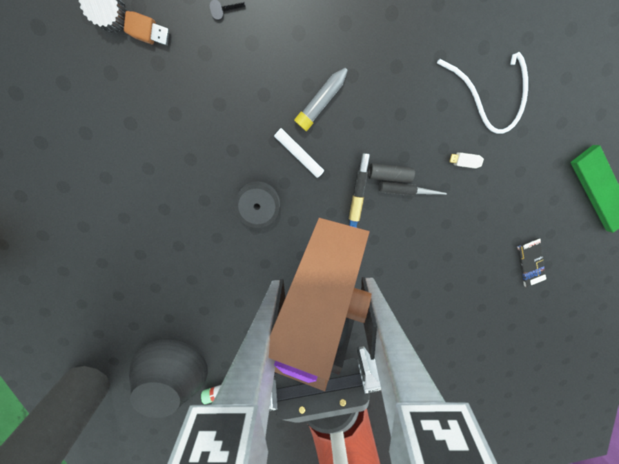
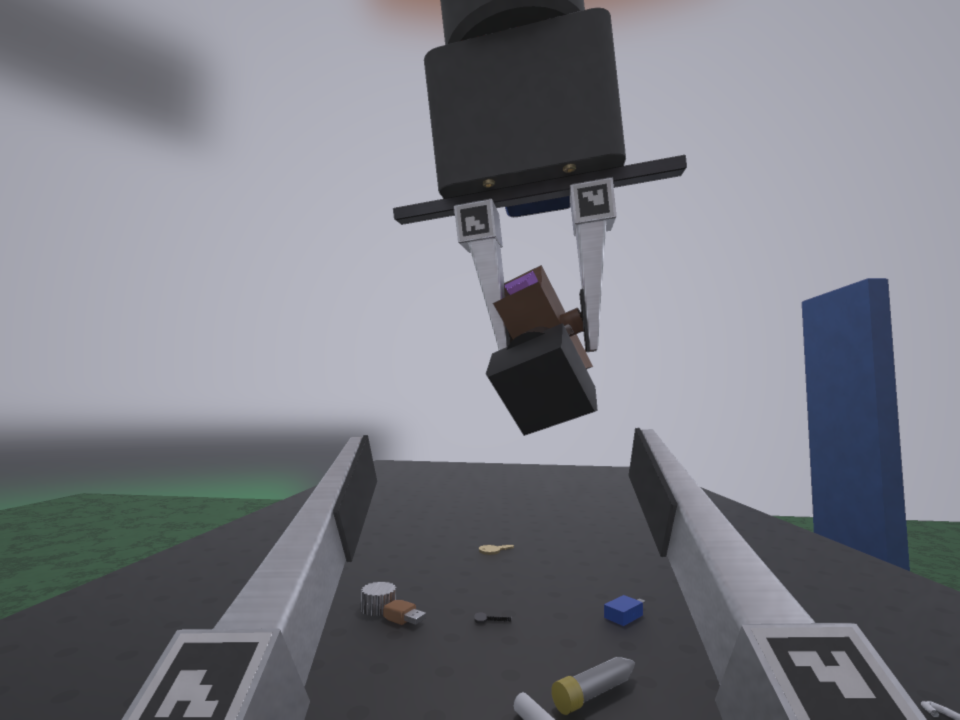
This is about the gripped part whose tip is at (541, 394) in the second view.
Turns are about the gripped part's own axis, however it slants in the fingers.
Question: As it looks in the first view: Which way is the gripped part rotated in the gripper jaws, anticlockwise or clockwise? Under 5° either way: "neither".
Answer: clockwise

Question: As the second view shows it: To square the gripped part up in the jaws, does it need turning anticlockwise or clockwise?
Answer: clockwise
